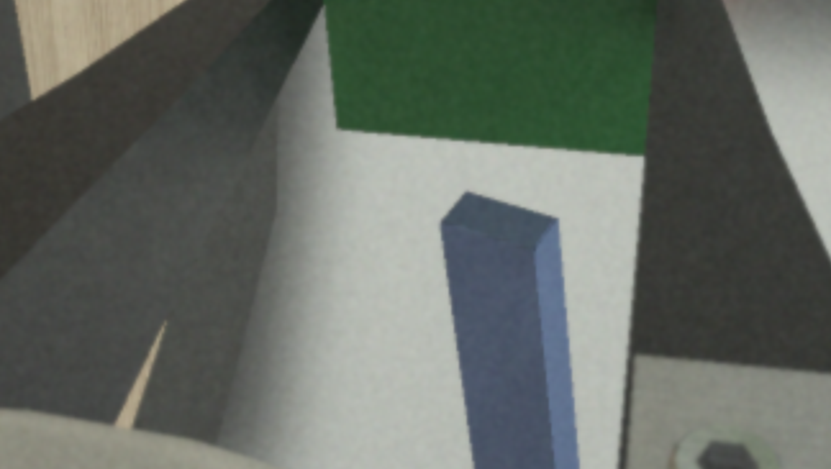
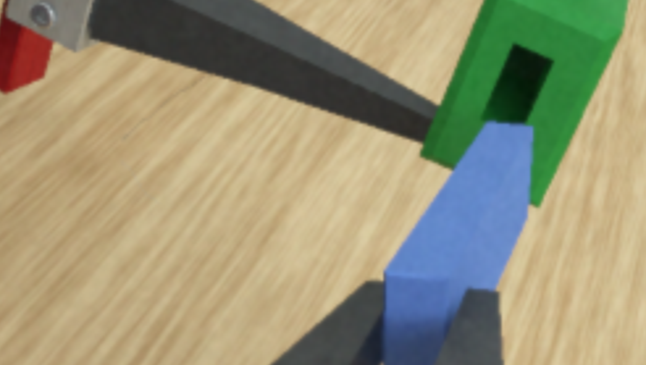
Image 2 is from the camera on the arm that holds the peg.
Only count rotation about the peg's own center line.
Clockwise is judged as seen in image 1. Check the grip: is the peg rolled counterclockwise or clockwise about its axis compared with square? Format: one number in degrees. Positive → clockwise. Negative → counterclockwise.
0
